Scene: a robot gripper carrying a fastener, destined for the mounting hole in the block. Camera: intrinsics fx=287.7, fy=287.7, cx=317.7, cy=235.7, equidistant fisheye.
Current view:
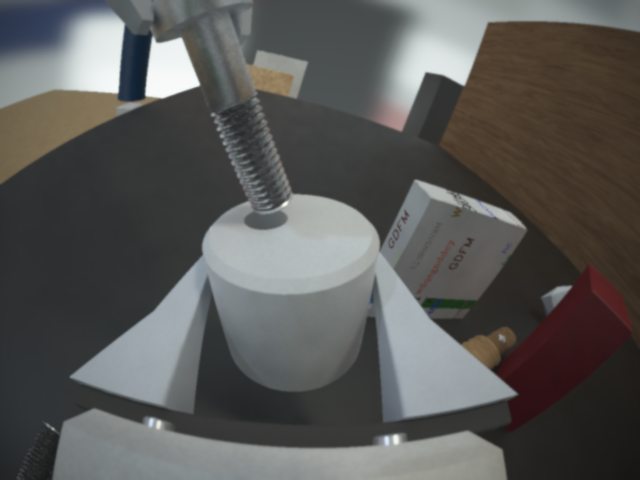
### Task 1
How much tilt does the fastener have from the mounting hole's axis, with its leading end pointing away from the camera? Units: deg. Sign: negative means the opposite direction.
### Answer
5
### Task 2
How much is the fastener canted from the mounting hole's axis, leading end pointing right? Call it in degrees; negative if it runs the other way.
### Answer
17
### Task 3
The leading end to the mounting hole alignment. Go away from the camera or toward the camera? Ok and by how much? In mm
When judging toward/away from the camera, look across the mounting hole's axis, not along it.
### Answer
1.8 mm toward
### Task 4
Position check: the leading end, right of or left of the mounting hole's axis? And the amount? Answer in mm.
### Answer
2.3 mm right
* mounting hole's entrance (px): [265, 218]
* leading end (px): [272, 202]
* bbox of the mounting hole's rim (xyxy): [243, 209, 287, 229]
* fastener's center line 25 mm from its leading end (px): [239, 118]
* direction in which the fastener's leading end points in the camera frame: [0.25, 0.75, 0.62]
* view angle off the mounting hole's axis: 62°
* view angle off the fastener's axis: 61°
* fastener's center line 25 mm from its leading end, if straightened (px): [269, 110]
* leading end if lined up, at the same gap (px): [264, 205]
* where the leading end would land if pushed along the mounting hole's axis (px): [273, 215]
